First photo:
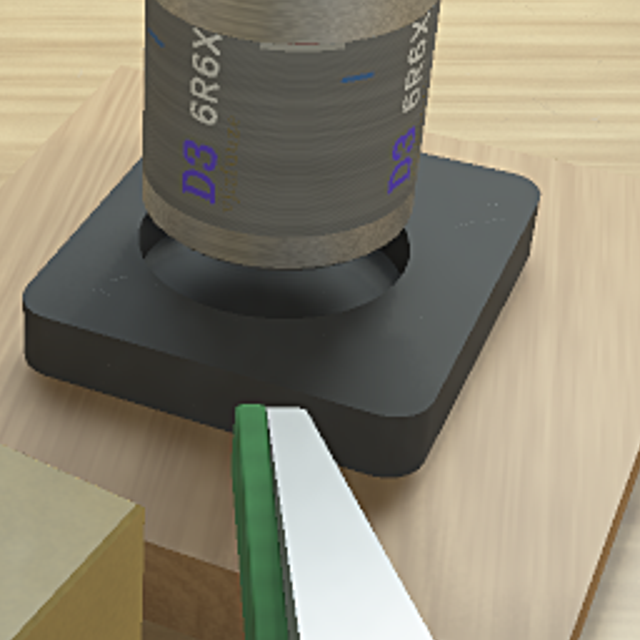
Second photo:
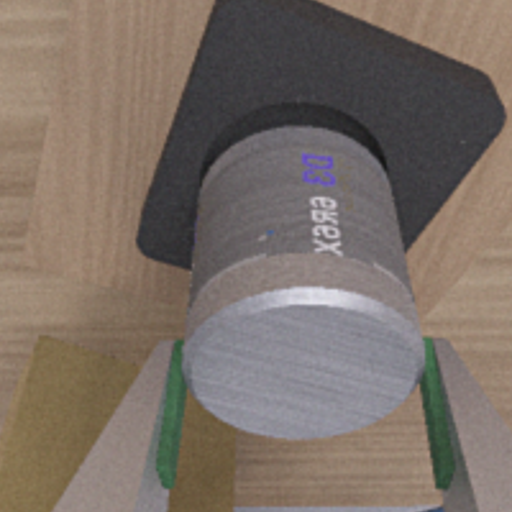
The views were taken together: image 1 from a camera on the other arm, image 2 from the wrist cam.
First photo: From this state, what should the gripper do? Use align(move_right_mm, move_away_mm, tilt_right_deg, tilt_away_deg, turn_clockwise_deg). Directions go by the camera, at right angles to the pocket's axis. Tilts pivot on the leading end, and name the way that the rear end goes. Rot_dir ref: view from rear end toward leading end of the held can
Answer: align(0.0, -0.3, 0, 0, 0)

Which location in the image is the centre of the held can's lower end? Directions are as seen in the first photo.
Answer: (275, 201)

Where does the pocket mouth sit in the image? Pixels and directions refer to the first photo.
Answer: (272, 239)

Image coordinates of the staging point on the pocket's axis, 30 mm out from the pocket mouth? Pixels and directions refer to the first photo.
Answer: (283, 96)

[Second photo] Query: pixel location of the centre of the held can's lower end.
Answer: (294, 205)

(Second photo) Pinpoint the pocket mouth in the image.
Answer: (293, 186)

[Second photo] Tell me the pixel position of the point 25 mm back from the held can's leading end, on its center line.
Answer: (297, 273)

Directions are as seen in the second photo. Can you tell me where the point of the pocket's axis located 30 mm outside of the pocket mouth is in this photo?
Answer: (297, 265)

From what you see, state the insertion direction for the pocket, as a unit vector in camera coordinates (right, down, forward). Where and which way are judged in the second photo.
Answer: [0.01, -0.74, 0.68]

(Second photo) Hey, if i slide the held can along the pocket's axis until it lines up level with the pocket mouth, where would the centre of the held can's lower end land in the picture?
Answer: (293, 185)

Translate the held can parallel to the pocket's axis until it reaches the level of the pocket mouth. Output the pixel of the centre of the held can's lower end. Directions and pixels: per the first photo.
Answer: (272, 238)
